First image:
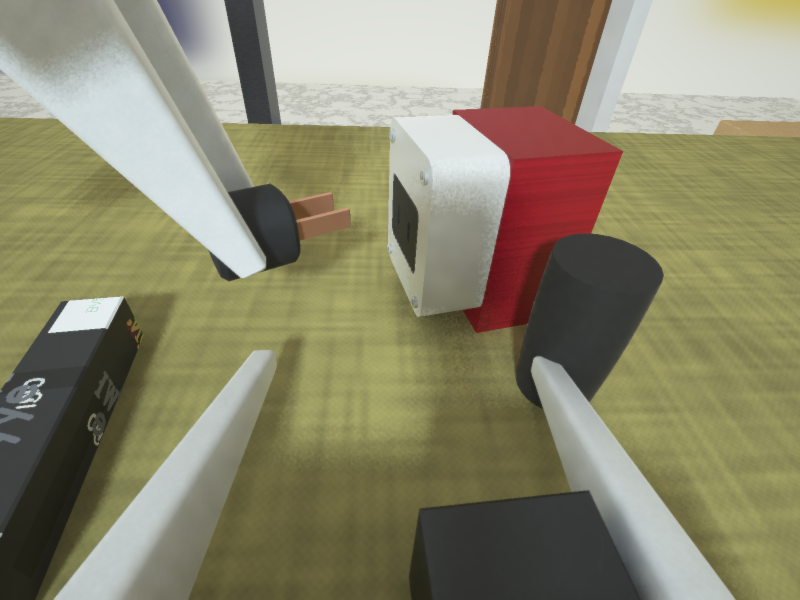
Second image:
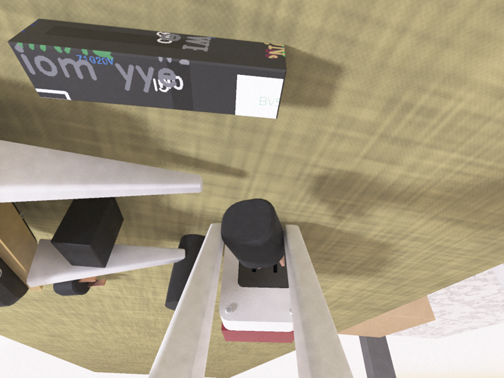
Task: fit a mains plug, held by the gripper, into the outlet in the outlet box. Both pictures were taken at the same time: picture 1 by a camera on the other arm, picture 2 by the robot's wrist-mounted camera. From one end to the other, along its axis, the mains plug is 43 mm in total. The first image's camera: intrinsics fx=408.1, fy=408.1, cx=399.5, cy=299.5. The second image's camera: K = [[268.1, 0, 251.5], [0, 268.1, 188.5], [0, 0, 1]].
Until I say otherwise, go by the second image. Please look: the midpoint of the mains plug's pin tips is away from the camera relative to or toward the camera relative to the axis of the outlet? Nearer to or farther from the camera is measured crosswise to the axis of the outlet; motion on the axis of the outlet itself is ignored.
Toward
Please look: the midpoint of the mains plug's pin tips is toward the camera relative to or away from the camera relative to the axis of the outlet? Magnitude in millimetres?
Toward, 5.8 mm
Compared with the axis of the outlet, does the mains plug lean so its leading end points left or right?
Right
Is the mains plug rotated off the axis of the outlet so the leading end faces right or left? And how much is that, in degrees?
Right, 17 degrees
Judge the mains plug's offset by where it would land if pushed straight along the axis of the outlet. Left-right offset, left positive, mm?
-3.3 mm
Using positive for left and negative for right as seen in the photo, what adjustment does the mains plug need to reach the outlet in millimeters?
+3.3 mm
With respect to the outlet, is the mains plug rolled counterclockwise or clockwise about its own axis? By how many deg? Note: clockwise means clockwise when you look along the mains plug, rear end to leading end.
0 degrees
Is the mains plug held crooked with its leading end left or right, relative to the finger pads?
Right
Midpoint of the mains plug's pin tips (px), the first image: [341, 208]
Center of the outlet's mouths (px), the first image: [403, 222]
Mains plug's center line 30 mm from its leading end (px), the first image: [251, 231]
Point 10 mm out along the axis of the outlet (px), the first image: [375, 225]
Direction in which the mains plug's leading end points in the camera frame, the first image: [0.84, -0.32, 0.43]
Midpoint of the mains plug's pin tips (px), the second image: [271, 261]
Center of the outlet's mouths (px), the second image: [264, 266]
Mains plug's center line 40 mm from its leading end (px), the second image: [248, 223]
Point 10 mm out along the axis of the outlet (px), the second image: [265, 259]
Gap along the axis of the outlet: 21.2 mm
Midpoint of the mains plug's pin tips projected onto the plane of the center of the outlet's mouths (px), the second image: [269, 276]
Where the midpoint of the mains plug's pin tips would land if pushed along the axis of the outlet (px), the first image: [402, 203]
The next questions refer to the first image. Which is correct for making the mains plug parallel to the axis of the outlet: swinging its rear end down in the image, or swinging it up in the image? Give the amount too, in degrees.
Up, 8 degrees
